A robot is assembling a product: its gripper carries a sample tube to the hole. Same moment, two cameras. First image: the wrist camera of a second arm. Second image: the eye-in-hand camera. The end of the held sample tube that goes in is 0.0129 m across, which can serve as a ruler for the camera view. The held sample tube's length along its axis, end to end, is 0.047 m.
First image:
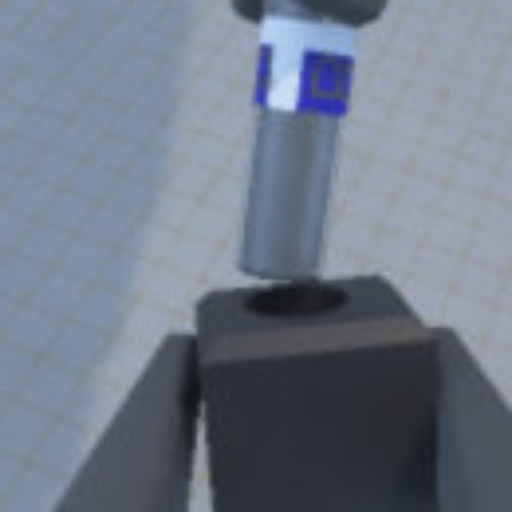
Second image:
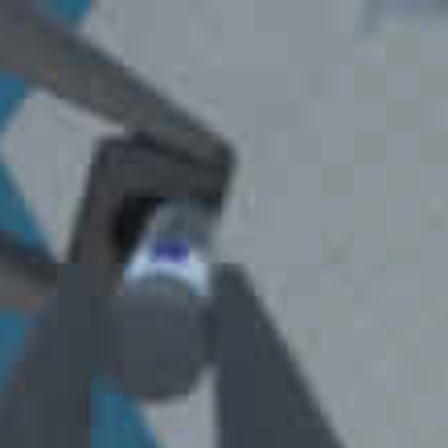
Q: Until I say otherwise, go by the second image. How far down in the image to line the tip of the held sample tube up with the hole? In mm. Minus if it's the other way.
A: -0.3

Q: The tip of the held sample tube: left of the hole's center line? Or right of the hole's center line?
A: Right

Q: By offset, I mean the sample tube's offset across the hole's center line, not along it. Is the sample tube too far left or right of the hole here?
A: right

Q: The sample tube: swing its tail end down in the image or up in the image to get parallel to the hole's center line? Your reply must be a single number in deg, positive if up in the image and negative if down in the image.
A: +12
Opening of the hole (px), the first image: (296, 300)
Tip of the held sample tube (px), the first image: (278, 272)
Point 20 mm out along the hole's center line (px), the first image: (286, 153)
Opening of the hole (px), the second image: (147, 232)
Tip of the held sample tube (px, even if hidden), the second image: (184, 235)
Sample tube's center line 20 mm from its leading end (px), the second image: (171, 276)
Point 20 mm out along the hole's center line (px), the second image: (131, 246)
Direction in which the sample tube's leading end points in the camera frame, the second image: [0.11, -0.24, 0.96]
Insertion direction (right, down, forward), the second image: [0.10, -0.04, 0.99]
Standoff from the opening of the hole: 2.2 mm
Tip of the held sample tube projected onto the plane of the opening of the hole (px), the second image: (185, 234)
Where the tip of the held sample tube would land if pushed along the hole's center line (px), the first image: (279, 287)
